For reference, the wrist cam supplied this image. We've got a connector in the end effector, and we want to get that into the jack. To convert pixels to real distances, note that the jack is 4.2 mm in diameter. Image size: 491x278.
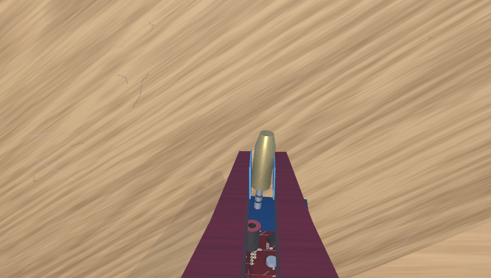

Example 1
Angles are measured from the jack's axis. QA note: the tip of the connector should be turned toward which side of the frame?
Right
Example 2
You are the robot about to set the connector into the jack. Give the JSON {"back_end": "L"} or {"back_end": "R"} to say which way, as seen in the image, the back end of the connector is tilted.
{"back_end": "R"}
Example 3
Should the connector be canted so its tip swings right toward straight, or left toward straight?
Right
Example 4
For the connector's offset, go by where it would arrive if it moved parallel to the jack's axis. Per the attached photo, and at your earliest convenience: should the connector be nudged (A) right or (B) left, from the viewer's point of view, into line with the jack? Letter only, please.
B
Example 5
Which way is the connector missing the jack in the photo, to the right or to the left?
It's missing it to the right.
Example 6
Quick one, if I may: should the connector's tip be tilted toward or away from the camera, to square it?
Away
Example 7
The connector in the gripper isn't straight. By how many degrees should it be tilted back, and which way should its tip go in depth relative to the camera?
2.3°, tip away from the camera
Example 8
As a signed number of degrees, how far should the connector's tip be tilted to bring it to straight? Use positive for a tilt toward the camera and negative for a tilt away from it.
-2.3°
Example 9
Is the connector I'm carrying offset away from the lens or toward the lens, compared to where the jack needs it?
It's offset toward the lens.
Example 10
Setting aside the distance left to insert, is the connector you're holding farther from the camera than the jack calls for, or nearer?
Nearer
